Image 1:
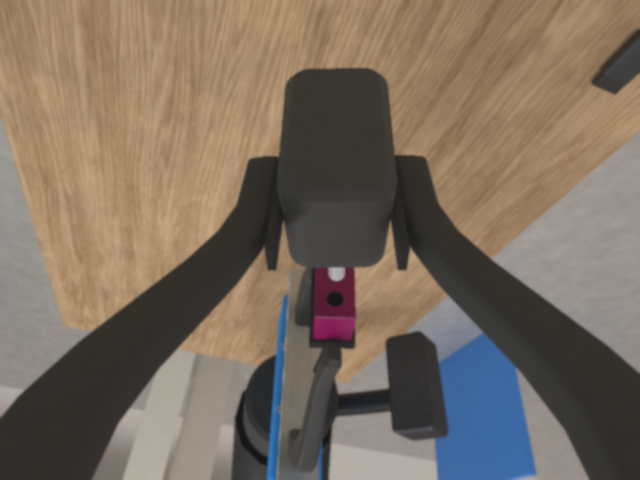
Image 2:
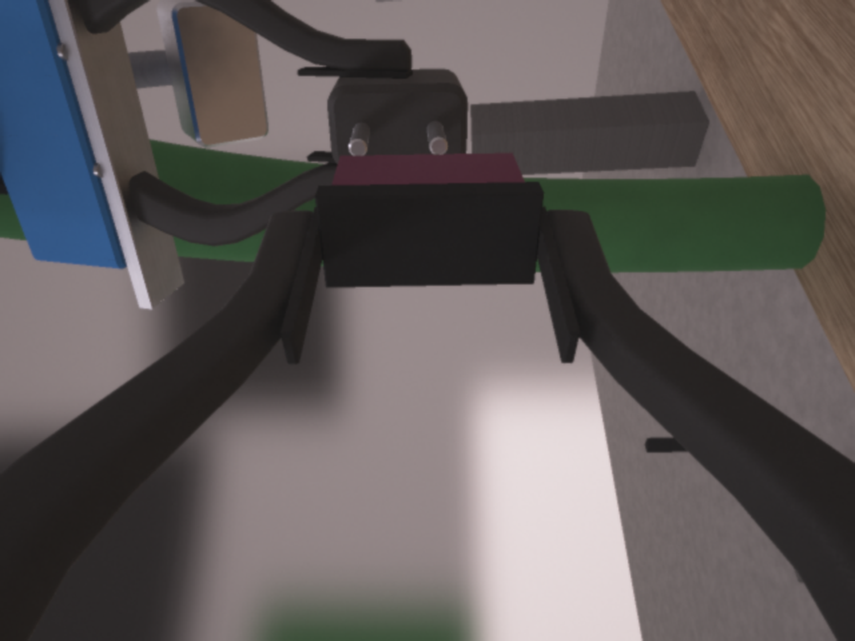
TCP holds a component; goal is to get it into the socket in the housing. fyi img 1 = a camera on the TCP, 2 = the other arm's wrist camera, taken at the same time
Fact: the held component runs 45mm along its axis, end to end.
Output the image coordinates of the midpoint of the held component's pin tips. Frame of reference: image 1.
(336, 244)
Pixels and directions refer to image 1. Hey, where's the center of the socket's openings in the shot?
(335, 273)
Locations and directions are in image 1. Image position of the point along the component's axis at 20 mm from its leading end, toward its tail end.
(336, 200)
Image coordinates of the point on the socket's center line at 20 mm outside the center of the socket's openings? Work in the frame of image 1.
(338, 241)
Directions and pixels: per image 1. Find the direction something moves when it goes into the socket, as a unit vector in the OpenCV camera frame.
[-0.02, 0.56, 0.83]
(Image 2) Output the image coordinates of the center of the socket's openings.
(426, 187)
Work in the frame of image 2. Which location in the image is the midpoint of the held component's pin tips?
(398, 147)
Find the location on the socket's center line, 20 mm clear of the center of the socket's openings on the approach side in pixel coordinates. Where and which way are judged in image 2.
(424, 153)
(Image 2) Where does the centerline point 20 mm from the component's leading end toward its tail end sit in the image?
(398, 127)
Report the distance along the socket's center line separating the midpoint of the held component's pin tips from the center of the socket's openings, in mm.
27.6
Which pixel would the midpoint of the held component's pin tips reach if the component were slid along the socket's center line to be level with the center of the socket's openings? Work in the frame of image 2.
(395, 193)
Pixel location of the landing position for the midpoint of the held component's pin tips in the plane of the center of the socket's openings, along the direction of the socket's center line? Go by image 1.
(332, 289)
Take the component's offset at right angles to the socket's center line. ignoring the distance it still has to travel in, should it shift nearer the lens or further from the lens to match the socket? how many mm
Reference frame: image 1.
further from the lens, 6.2 mm
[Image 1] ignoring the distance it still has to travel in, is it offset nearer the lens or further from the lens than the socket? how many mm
nearer the lens, 6.2 mm
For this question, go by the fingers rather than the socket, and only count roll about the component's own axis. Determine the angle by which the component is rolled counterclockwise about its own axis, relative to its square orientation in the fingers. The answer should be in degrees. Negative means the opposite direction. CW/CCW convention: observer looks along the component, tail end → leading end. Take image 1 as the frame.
0.0
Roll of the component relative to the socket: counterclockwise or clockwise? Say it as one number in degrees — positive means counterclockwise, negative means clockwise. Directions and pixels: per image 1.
0.0
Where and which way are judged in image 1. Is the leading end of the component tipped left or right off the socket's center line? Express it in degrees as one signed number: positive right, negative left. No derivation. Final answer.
+3.1
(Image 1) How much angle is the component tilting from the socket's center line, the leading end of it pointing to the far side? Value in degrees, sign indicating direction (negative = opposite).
+1.3
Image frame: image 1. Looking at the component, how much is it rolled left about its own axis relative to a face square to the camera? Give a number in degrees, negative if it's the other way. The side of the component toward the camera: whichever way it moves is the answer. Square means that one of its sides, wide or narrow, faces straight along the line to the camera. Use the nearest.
0.0
